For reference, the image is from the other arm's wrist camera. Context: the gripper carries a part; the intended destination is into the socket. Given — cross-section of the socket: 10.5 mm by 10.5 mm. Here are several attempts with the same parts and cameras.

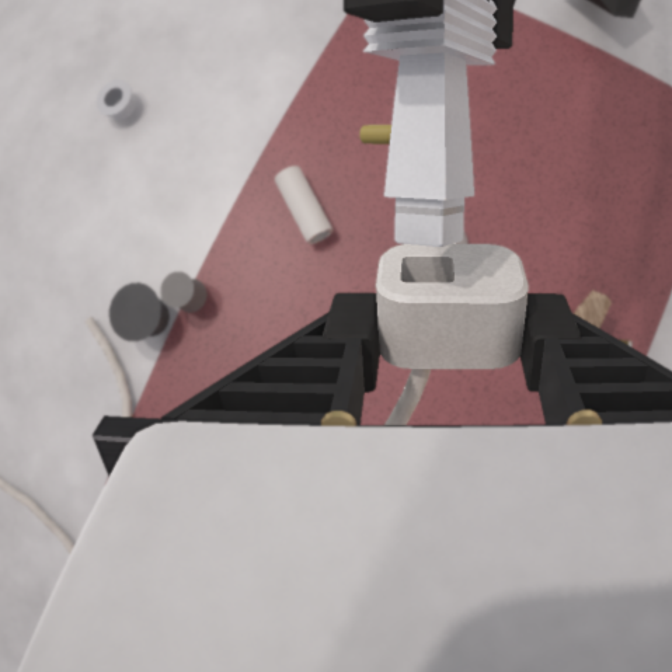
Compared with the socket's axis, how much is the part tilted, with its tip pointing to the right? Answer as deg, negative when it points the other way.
-1
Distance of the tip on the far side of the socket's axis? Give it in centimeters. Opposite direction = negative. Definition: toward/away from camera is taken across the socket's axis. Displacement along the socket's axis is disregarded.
-0.66
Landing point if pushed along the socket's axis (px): [429, 286]
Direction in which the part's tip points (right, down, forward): [-0.02, 0.96, 0.29]

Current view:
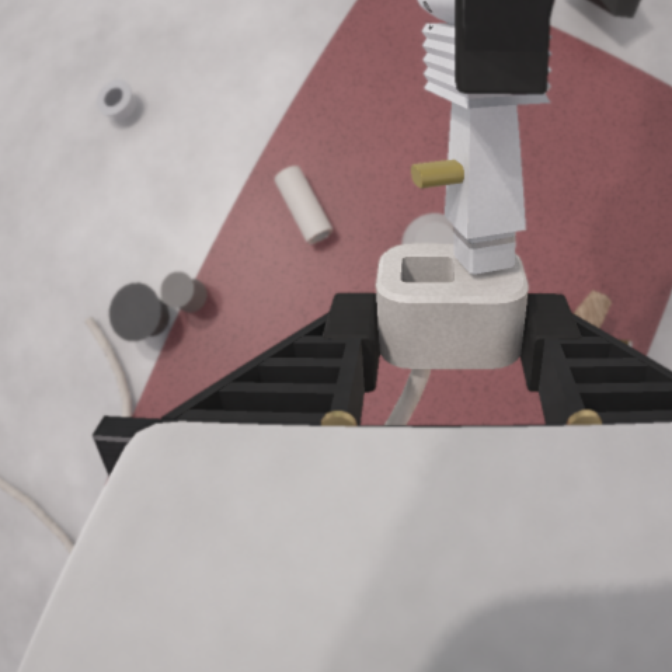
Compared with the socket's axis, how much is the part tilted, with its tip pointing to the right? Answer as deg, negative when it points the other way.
3
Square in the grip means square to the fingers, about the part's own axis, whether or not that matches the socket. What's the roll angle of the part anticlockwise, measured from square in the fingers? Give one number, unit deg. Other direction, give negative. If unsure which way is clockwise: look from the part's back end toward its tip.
18
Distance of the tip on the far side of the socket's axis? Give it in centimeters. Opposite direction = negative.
0.12
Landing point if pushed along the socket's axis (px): [483, 268]
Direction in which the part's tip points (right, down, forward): [0.03, 0.85, 0.53]

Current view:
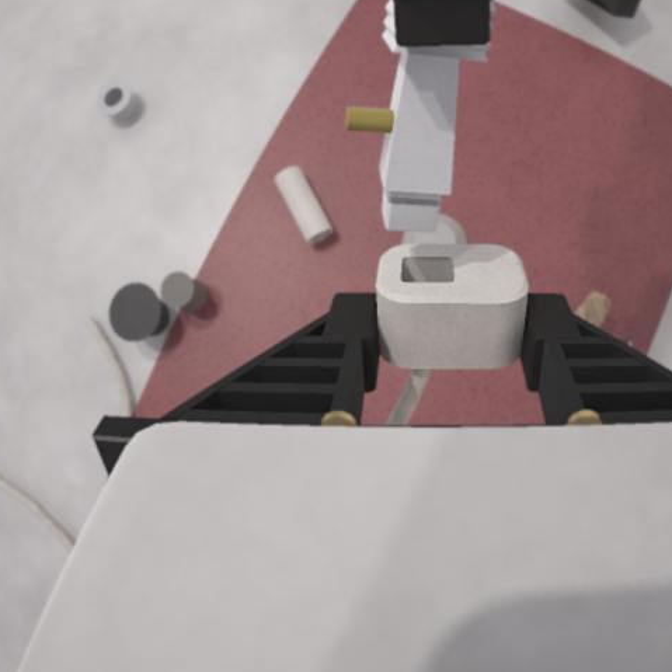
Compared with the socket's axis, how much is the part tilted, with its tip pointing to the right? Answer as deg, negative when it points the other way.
-7
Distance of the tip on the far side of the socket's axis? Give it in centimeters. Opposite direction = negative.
0.02
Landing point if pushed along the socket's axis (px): [408, 268]
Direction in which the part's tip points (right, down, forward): [-0.13, 0.83, 0.54]

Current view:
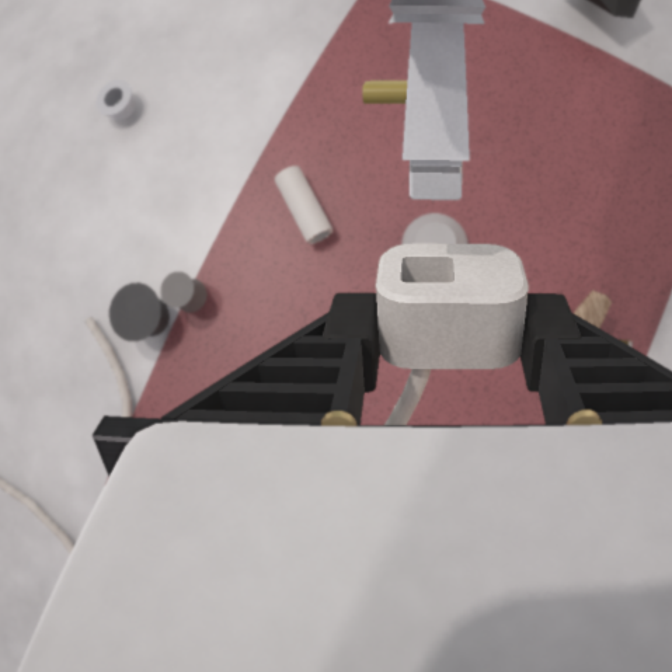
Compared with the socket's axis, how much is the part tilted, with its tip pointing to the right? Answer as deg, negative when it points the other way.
0
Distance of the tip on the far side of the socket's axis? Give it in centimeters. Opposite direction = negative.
0.38
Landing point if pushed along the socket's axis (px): [435, 260]
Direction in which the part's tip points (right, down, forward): [-0.01, 0.83, 0.56]

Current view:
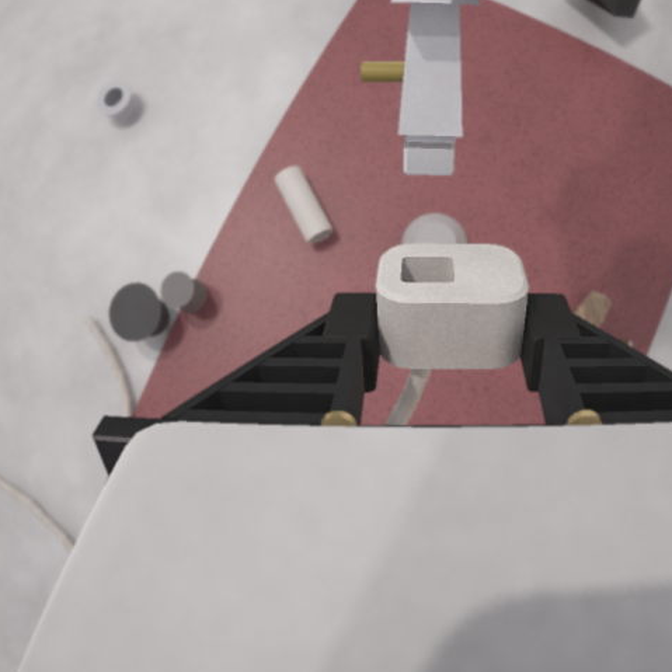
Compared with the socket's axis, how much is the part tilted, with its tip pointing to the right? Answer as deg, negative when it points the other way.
-2
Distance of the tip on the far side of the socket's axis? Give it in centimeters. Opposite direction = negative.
1.02
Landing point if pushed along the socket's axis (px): [427, 246]
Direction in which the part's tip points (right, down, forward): [-0.04, 0.84, 0.54]

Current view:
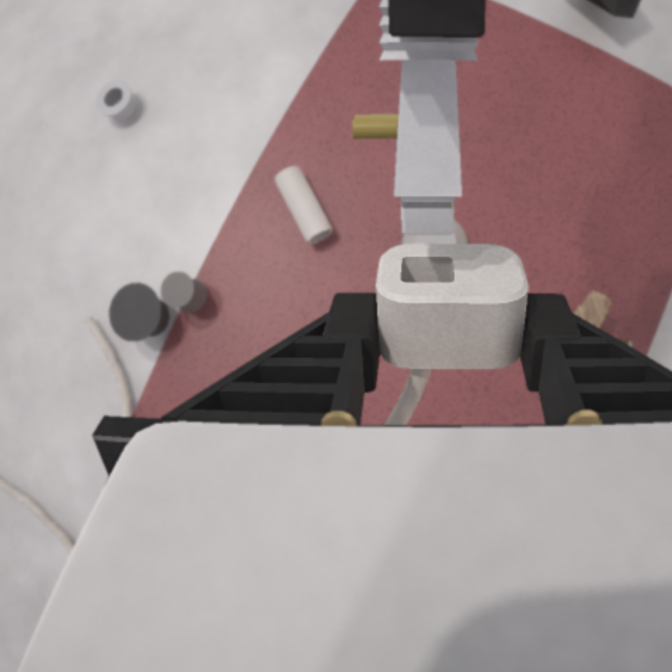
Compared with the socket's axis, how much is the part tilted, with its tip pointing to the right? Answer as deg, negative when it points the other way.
0
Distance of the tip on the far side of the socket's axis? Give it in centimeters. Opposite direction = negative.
0.00
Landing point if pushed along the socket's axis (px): [427, 269]
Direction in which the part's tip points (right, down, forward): [-0.01, 0.83, 0.56]

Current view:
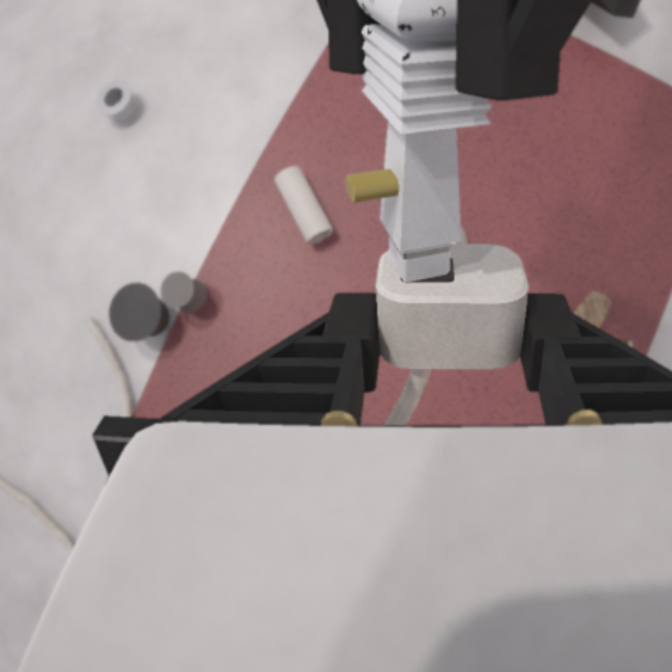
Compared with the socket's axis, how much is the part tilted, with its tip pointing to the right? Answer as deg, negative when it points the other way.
-1
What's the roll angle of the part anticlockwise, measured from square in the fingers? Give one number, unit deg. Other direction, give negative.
-20
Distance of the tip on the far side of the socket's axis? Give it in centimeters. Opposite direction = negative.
0.02
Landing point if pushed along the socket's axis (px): [418, 268]
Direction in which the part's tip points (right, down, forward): [-0.03, 0.76, 0.65]

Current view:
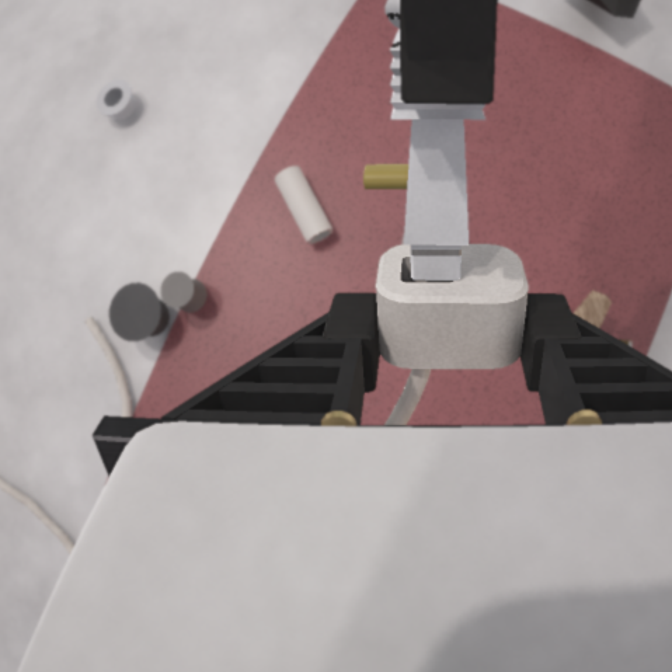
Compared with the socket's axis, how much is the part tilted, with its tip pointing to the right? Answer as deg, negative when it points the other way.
0
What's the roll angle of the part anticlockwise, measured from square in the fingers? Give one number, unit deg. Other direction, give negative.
0
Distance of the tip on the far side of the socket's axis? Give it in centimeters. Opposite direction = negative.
-0.01
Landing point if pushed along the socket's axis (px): [435, 269]
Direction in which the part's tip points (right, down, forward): [-0.01, 0.83, 0.56]
